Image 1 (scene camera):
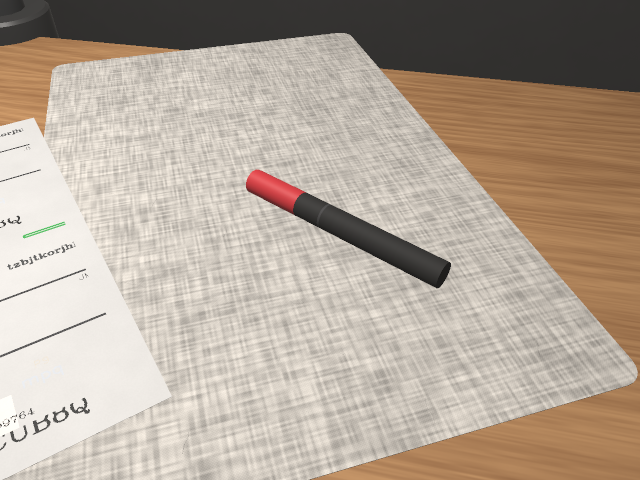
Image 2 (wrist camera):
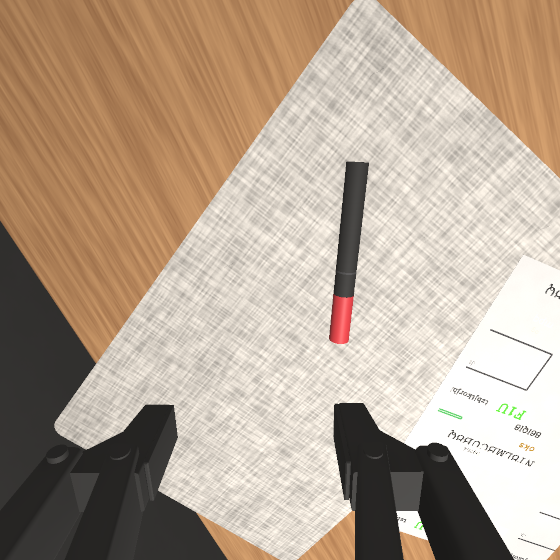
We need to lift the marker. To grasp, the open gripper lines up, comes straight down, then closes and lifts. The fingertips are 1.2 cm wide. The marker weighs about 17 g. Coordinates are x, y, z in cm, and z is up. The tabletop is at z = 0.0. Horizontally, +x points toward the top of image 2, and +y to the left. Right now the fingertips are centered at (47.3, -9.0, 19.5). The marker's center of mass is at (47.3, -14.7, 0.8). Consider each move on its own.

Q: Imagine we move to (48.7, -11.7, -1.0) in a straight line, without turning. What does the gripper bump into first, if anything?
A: The marker

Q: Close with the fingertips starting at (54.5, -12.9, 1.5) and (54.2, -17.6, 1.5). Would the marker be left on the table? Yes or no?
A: Yes

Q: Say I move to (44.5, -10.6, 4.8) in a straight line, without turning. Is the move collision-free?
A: Yes

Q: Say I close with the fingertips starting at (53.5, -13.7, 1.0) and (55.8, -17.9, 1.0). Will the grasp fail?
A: Yes.

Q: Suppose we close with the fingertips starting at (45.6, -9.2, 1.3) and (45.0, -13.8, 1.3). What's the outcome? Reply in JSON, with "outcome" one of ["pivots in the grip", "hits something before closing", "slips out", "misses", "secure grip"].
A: {"outcome": "hits something before closing"}

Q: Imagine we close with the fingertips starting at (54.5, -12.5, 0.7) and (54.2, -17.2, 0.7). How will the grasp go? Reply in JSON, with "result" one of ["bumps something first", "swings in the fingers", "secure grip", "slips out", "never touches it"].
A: {"result": "secure grip"}

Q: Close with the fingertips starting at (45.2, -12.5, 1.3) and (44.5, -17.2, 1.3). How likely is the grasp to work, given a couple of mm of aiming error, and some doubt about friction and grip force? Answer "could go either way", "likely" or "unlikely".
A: could go either way

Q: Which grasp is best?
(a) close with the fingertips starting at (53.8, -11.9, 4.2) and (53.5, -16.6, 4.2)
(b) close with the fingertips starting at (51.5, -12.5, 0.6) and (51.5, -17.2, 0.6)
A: (b)

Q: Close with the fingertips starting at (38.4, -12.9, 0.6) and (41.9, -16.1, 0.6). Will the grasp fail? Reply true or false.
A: true

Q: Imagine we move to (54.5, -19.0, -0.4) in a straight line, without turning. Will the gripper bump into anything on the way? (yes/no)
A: yes

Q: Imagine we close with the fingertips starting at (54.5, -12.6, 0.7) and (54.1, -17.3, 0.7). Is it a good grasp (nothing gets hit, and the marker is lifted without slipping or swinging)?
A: Yes.

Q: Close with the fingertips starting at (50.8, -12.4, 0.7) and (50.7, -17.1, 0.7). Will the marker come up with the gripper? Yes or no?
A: Yes

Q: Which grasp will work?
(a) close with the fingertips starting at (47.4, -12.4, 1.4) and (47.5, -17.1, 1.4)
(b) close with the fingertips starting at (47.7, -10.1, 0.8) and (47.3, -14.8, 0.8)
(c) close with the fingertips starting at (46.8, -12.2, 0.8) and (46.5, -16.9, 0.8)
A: (c)

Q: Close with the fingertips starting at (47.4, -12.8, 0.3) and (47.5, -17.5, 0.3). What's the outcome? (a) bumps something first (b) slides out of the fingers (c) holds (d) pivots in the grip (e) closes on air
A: c
